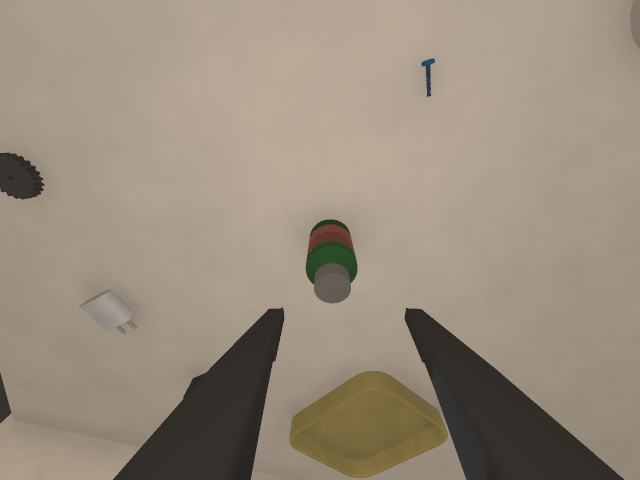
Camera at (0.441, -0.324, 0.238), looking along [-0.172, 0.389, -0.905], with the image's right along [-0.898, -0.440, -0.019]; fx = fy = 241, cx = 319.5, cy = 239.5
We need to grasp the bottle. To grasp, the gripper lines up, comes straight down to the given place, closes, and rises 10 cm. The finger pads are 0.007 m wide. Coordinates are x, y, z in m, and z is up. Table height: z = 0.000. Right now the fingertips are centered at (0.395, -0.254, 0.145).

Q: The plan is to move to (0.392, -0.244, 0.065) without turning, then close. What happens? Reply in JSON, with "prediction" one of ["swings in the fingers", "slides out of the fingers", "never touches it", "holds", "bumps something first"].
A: {"prediction": "slides out of the fingers"}
